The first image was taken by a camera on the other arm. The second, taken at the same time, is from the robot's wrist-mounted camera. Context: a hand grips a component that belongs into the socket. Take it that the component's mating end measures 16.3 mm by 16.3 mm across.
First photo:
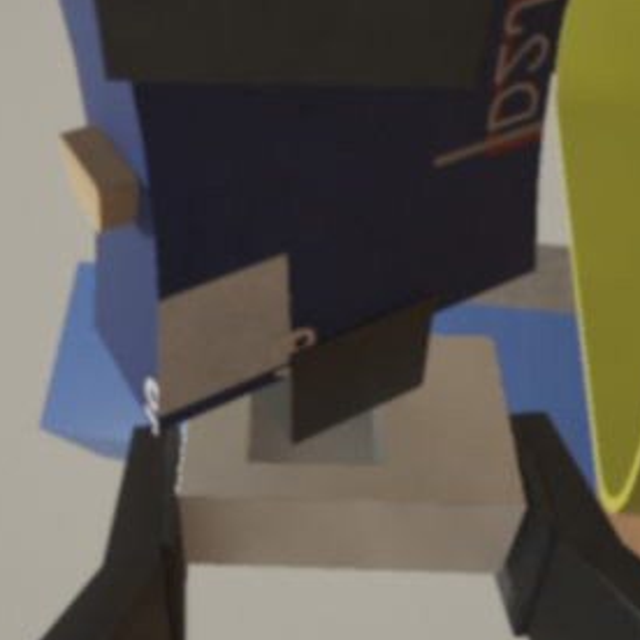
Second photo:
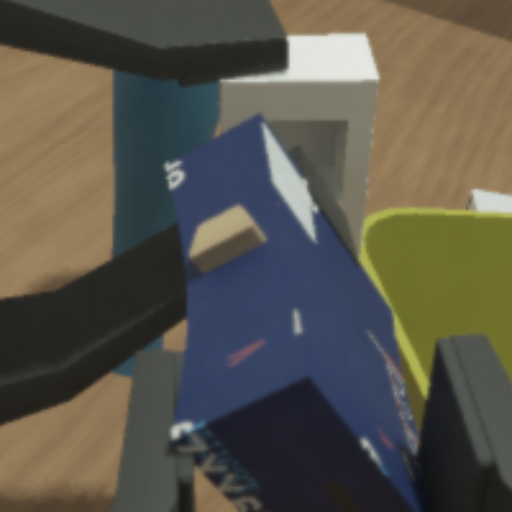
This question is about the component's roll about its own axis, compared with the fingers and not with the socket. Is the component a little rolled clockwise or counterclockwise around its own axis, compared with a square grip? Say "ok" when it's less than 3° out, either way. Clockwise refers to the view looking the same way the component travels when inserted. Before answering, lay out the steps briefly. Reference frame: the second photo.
Across its tip, its midline runs from (237, 224) to (320, 180)
Square in the fingers, that would run from (230, 204) to (326, 200)
So it's rolled about 31° counterclockwise
=> counterclockwise

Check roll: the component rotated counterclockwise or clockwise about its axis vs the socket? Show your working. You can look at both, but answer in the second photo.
Across its tip, its midline runs from (237, 224) to (320, 180)
Matched to the socket, that would run from (230, 204) to (326, 200)
So it's rolled about 31° counterclockwise
=> counterclockwise

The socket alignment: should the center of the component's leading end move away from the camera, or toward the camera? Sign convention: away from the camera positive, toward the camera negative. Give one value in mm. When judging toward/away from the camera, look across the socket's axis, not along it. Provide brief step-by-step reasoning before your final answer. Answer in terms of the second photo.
The second photo: tip at (278, 202), socket at (296, 162)
The first photo: tip at (318, 369), socket at (315, 407)
Let g be the gap along the axis, d the offset away from the second photo's camera, and s the offset to the right in the second photo
s ≈ -3.8 mm
In the second photo it looks 6.0 mm out along the axis: 0.56 g + 0.83 d + 0.02 s = 6.0
In the first photo it looks 0.0 mm across the axis (right is positive): 0.98 d - 0.2 s = 0.0
Solving: g = 12.0 mm, d = -0.8 mm
=> 0.8

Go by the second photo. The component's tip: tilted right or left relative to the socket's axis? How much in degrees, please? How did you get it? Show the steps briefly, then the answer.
Tip at (278, 202)
50 mm back along its center line: (322, 436)
If it were straight, that would be at (305, 444)
The difference has a component of 18.0 px right
At about 8.31 px/mm, that's 18.0 / 8.31 = 2.2 mm
Its back end leans asin(2.2 / 50) = 3° that way, so its tip points left
=> left, 3°

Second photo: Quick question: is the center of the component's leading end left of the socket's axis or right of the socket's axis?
left

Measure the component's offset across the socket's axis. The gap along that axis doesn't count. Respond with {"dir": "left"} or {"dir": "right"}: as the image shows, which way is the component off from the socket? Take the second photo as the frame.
{"dir": "left"}

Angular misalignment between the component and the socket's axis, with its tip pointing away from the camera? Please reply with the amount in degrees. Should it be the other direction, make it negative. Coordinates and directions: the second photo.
1

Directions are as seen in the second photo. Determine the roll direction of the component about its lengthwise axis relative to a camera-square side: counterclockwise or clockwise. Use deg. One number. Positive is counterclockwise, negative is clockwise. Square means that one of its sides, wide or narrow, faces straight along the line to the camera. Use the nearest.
20
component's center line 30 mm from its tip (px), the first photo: (324, 138)
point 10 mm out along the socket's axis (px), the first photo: (319, 354)
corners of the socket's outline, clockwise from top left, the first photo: (251, 355), (379, 358), (387, 466), (245, 462)
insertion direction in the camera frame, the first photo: [0.00, 0.71, 0.71]
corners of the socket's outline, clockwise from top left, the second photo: (248, 121), (348, 119), (341, 200), (247, 202)
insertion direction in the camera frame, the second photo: [-0.02, -0.61, 0.79]
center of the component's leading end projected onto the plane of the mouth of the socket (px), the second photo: (274, 161)
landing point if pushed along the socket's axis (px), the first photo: (314, 433)
